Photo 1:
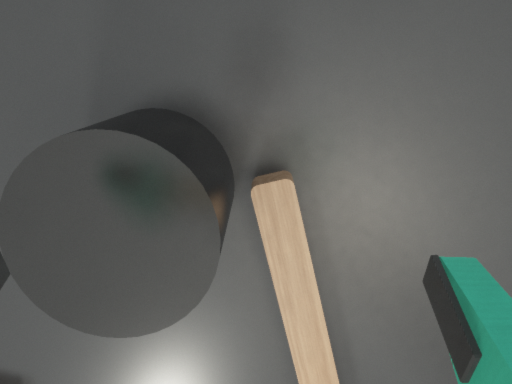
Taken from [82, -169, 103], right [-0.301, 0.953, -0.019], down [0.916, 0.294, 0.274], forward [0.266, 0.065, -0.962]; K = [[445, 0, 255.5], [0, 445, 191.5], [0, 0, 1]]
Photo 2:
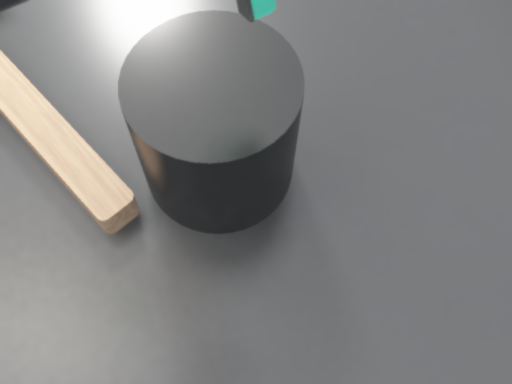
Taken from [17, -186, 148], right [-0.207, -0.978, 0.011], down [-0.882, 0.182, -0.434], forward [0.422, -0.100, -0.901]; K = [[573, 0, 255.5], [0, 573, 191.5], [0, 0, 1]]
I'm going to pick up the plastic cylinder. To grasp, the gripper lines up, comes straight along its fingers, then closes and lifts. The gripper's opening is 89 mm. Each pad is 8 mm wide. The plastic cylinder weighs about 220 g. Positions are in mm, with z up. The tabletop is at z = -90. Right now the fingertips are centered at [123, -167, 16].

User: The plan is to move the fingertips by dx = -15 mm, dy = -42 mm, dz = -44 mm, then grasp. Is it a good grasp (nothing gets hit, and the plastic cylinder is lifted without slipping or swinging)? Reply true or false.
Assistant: false

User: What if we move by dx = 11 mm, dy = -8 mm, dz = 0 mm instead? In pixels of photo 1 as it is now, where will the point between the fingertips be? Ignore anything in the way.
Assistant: [166, 297]

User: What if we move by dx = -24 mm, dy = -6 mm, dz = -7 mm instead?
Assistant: [223, 144]

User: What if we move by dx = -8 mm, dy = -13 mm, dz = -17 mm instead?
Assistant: [179, 187]

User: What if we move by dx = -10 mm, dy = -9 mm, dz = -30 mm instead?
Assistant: [203, 174]

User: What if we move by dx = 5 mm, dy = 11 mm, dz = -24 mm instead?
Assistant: [257, 252]

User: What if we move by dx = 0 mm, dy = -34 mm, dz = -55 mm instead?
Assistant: [131, 161]
